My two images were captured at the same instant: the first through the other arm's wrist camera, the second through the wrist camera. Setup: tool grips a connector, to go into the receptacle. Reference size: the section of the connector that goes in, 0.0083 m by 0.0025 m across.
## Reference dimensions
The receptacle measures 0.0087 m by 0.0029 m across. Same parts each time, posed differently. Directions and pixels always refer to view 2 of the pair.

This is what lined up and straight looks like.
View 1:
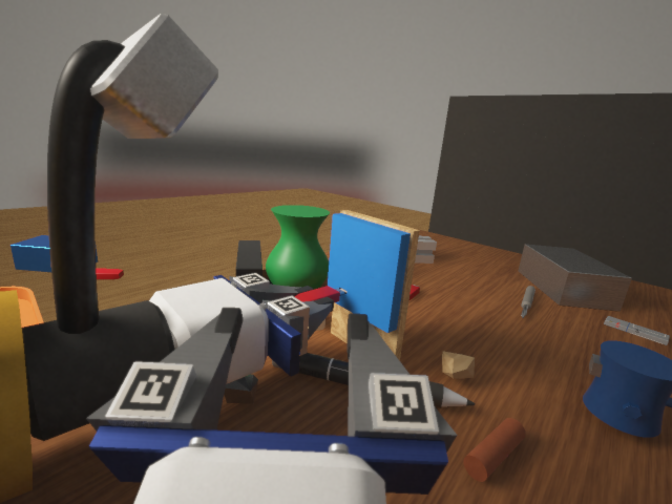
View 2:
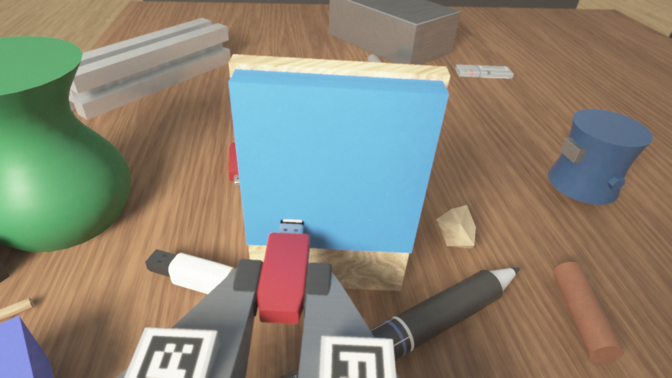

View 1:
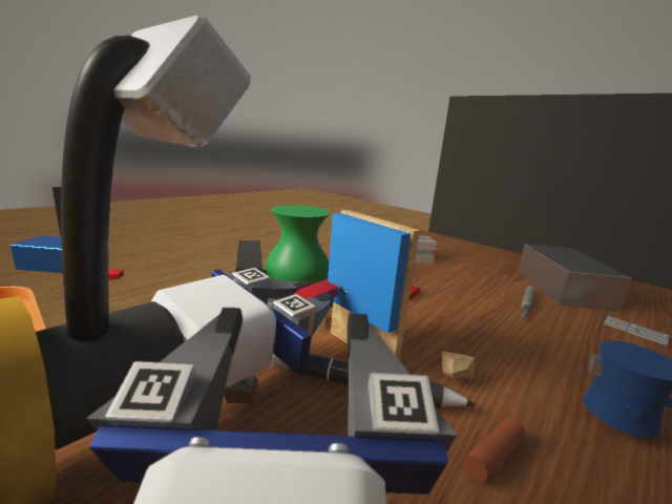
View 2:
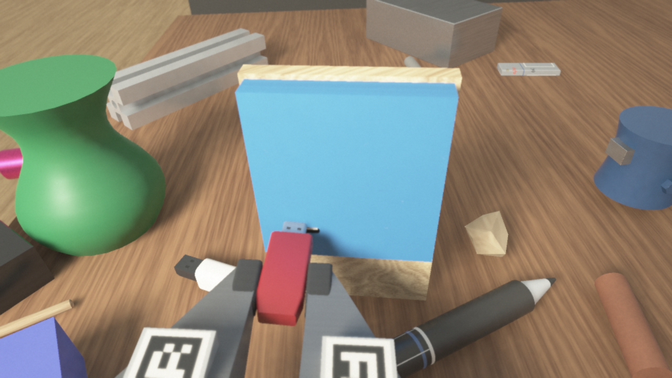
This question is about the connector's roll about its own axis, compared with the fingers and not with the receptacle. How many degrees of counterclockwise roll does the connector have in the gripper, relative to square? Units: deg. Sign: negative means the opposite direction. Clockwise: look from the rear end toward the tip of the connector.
0
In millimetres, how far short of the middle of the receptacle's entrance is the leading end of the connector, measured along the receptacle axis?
0 mm

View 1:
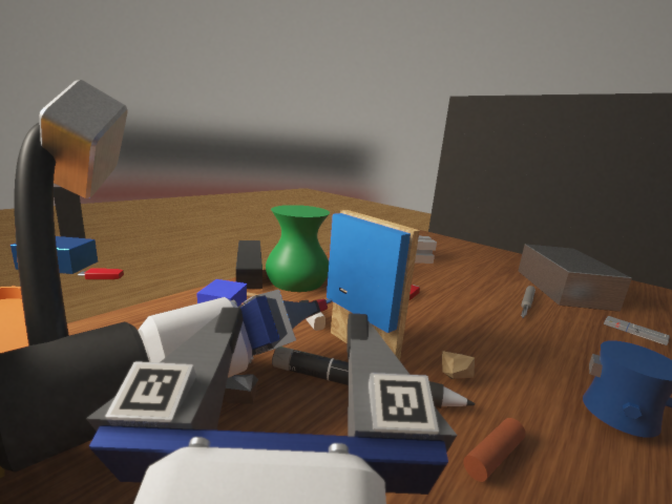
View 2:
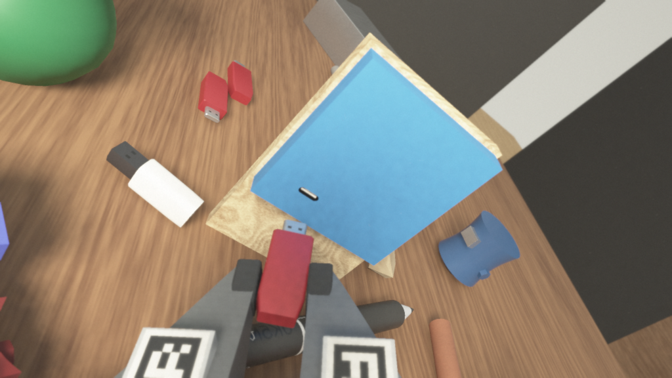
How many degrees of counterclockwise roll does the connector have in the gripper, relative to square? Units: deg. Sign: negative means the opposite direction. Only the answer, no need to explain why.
-10
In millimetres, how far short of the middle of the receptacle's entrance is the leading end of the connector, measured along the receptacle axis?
12 mm
